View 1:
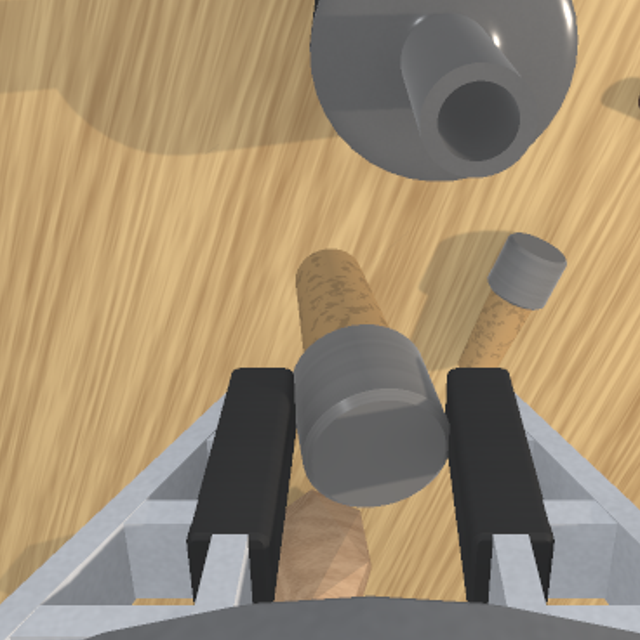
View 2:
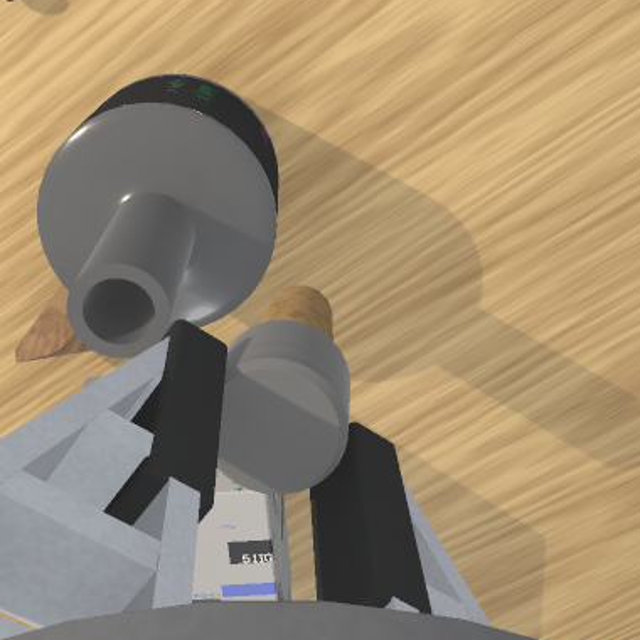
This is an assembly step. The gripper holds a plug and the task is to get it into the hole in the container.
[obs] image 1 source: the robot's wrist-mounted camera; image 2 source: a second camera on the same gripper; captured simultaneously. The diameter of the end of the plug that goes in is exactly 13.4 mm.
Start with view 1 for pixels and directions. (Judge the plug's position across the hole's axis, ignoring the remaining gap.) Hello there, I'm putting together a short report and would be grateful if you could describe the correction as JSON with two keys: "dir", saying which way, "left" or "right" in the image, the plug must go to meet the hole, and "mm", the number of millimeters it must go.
{"dir": "right", "mm": 29.6}

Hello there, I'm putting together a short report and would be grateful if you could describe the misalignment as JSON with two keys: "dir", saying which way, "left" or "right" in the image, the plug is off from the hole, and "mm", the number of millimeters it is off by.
{"dir": "left", "mm": 29.6}

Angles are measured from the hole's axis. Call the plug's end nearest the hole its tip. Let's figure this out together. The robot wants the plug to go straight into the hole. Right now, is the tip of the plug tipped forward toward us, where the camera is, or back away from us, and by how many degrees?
Forward toward us, 4 degrees.

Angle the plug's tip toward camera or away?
away

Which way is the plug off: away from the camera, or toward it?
away

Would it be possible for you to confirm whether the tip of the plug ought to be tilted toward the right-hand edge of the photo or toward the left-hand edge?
It ought to be tilted toward the right-hand edge.

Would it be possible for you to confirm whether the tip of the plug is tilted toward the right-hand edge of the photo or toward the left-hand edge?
It is tilted toward the left-hand edge.
